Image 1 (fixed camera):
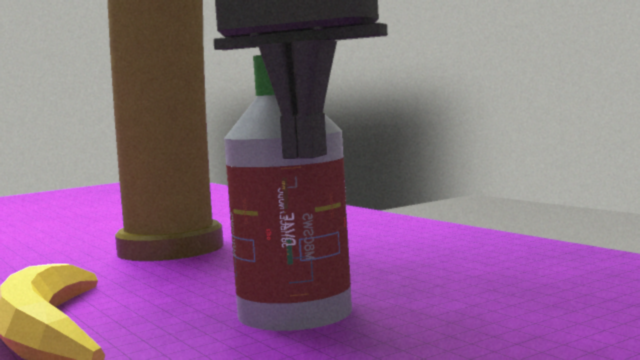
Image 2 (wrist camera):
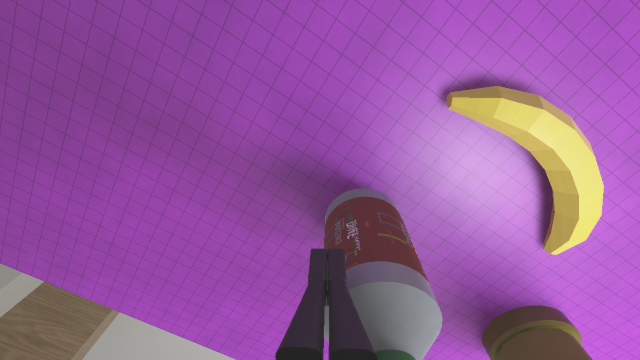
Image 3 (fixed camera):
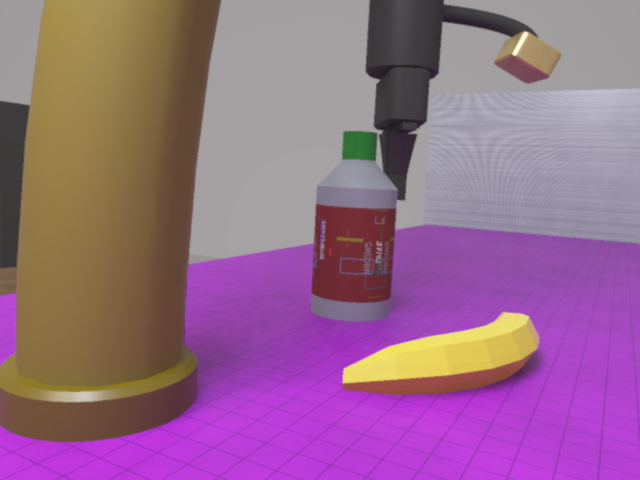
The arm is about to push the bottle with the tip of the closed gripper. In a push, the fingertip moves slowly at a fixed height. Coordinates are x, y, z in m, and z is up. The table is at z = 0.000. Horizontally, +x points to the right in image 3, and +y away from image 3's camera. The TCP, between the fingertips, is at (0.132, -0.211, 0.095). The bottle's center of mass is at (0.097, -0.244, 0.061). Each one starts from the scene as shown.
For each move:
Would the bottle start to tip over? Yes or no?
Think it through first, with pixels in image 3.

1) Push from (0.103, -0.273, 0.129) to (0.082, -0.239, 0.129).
Center of mass: (354, 239)
Path: (369, 156) to (339, 156)
The push is 0.129 m up, and the edge of the base is 0.033 m past the center of mass.
Tipping takes table friction over about 0.3, and most tables have more.
Answer: Yes

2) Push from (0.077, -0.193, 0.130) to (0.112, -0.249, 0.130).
Center of mass: (354, 239)
Path: (332, 156) to (377, 156)
The push is 0.130 m up, and the edge of the base is 0.033 m past the center of mass.
Tipping takes table friction over about 0.3, and most tables have more.
Answer: Yes
